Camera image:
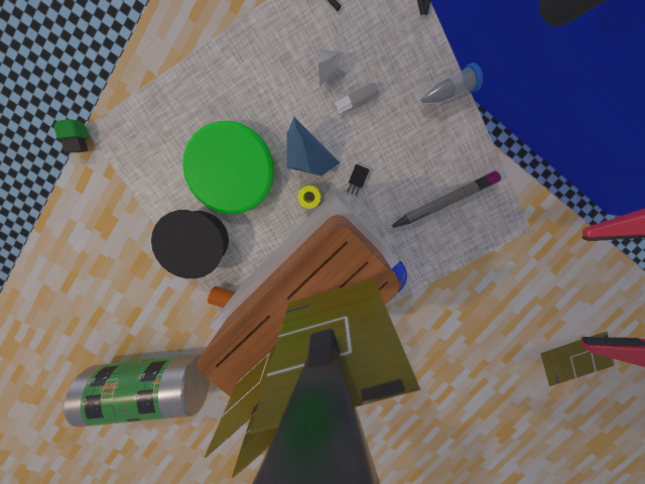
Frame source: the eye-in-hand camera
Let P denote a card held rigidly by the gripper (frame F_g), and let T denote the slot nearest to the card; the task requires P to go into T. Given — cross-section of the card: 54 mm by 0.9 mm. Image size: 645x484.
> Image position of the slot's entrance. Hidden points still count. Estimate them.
(337, 290)
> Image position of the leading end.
(330, 290)
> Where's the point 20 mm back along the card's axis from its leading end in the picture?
(331, 306)
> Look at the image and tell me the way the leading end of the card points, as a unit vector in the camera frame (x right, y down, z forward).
[0.00, -0.21, 0.98]
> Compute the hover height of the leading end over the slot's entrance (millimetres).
10.1
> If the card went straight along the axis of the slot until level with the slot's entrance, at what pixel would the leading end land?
(330, 284)
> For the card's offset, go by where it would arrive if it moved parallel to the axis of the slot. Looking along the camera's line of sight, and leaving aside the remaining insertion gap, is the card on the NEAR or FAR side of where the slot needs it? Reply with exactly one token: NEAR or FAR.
NEAR
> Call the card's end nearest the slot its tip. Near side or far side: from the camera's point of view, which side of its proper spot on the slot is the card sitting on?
Near side
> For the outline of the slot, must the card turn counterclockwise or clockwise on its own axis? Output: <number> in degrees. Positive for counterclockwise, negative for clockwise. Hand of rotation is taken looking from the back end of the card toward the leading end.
28
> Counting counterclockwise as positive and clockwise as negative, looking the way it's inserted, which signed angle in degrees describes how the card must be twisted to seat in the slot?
28°
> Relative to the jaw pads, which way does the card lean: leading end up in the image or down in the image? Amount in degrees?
0°
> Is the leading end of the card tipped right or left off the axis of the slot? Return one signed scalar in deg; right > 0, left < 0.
0
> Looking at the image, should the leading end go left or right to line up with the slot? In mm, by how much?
3.9 mm right
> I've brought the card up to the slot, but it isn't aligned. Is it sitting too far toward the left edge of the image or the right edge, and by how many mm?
The left edge, 3.9 mm
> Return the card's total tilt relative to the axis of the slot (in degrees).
0
